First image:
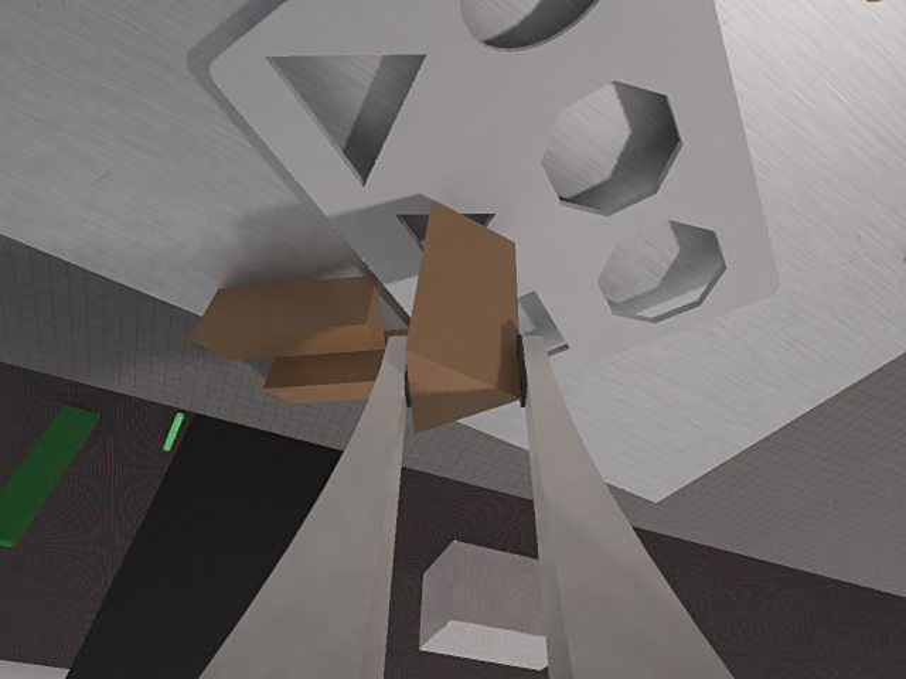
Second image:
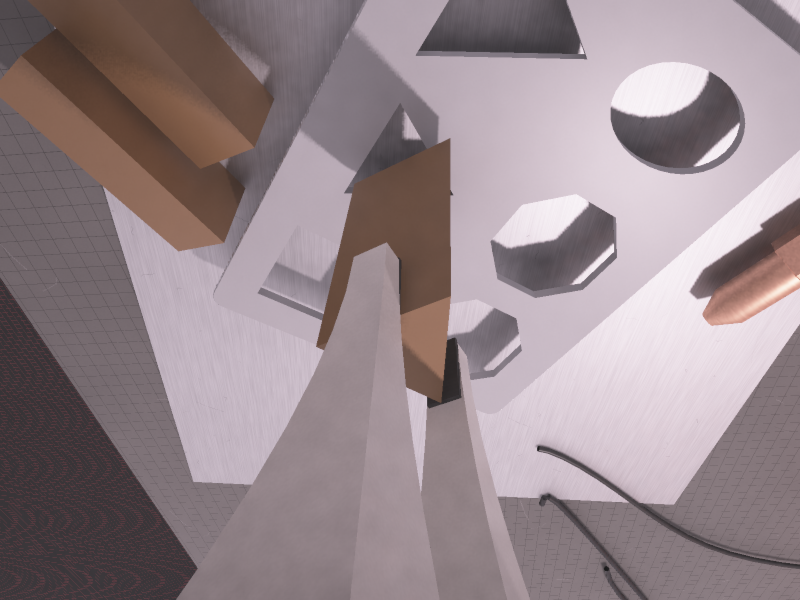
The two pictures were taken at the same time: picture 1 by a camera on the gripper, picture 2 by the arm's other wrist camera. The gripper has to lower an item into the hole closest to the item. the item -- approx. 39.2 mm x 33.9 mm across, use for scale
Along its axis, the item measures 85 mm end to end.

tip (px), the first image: [461, 241]
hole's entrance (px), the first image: [446, 239]
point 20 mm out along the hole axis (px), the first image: [444, 265]
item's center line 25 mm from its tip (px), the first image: [458, 277]
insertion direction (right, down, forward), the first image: [0.02, -0.67, 0.74]
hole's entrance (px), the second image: [399, 166]
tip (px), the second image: [415, 186]
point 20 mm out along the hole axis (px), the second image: [398, 195]
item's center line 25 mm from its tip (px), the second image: [412, 224]
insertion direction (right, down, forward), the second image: [0.02, -0.67, 0.74]
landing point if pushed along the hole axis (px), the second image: [415, 176]
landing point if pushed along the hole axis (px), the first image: [461, 232]
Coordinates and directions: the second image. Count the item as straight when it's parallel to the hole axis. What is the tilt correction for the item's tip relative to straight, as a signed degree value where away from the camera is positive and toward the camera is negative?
-2°
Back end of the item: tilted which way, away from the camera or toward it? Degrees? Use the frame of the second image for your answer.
Toward the camera, 2°
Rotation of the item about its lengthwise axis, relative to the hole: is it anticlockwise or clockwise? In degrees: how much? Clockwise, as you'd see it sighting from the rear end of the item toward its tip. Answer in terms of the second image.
clockwise, 30°
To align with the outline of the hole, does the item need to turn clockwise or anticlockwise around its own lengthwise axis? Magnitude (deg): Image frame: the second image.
anticlockwise, 30°
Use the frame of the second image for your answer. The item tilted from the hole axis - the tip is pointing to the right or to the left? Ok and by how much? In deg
right, 3°
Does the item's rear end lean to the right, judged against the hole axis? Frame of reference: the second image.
no
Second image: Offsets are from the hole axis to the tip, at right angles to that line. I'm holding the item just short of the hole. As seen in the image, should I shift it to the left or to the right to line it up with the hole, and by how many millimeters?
To the left, 6 mm
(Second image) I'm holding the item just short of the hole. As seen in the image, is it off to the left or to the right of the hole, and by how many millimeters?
To the right, 6 mm
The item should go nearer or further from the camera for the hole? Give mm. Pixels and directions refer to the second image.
Nearer, 4 mm.
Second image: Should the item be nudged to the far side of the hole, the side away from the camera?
No
